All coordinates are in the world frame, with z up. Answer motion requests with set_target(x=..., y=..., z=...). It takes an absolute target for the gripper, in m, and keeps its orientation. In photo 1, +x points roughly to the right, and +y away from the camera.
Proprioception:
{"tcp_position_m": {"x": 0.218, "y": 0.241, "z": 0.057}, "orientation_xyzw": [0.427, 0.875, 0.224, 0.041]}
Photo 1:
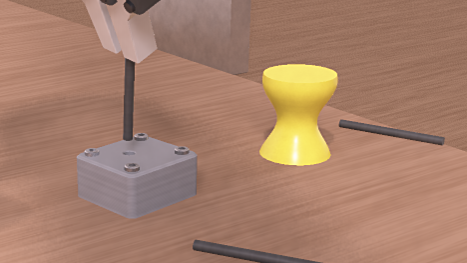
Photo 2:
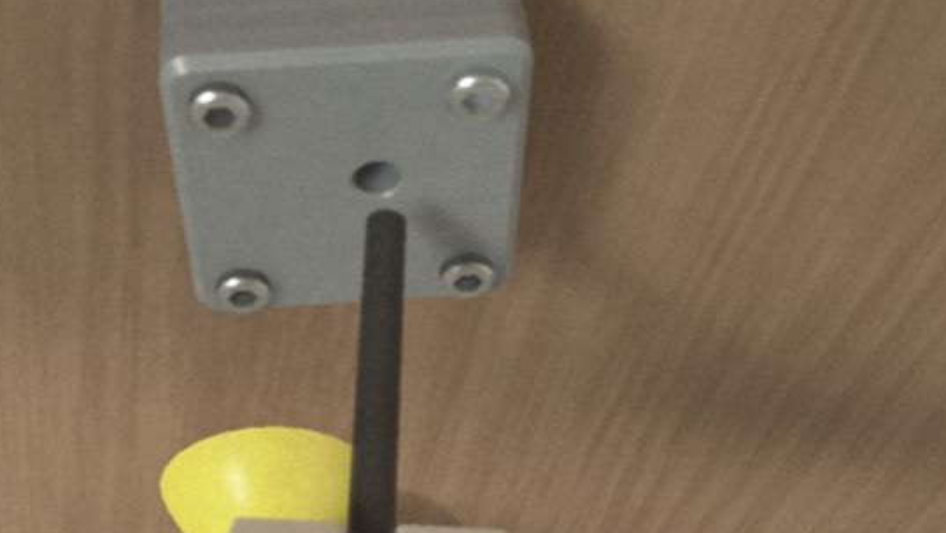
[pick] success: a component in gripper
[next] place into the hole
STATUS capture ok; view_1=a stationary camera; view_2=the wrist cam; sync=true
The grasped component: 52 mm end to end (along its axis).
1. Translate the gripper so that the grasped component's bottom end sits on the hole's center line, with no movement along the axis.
set_target(x=0.219, y=0.241, z=0.057)
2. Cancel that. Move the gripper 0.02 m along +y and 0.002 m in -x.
set_target(x=0.216, y=0.261, z=0.057)
